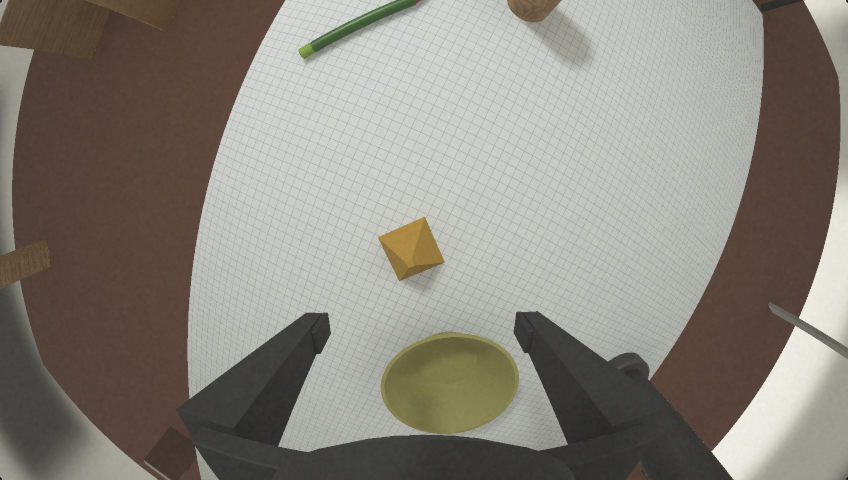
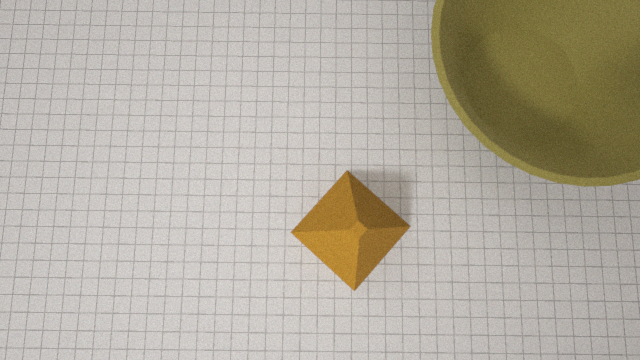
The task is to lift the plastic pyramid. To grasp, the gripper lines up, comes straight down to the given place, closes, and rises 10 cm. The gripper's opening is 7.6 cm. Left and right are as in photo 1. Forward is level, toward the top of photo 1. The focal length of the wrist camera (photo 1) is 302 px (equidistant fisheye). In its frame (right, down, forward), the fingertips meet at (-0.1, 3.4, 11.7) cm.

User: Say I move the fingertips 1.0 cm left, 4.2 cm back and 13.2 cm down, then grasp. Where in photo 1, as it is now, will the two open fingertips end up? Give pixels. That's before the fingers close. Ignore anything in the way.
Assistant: (366, 290) and (454, 290)

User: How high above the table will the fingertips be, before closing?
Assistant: 1.5 cm

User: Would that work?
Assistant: No

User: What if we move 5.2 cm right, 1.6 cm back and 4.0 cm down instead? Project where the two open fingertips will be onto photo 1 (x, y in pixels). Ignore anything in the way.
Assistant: (447, 313) and (574, 307)

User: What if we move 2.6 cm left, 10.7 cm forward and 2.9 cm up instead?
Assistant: (215, 38) and (464, 5)

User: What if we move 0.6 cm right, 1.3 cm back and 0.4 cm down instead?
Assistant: (348, 344) and (520, 341)

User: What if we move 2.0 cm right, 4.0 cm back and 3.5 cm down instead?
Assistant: (389, 355) and (521, 351)

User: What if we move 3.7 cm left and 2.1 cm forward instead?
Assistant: (245, 273) and (426, 277)

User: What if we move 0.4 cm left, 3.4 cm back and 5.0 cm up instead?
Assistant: (301, 469) and (523, 472)

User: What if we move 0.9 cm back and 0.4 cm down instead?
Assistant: (335, 336) and (509, 335)

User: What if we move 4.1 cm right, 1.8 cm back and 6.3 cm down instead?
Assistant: (426, 299) and (543, 295)
